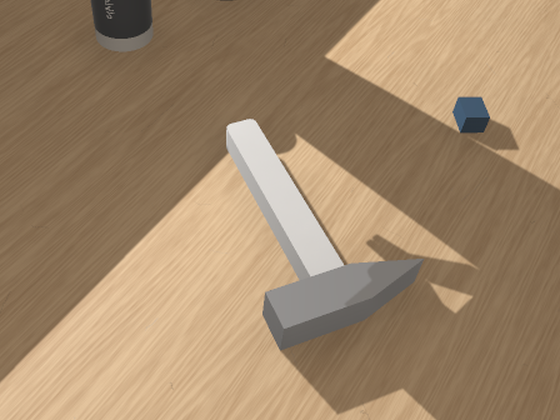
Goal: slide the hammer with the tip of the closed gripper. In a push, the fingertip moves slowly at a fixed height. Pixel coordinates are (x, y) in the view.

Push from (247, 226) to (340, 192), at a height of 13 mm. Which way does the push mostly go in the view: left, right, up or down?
right

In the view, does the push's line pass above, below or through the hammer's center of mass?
Above it

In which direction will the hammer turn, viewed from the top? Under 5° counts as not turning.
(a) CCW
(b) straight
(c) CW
c
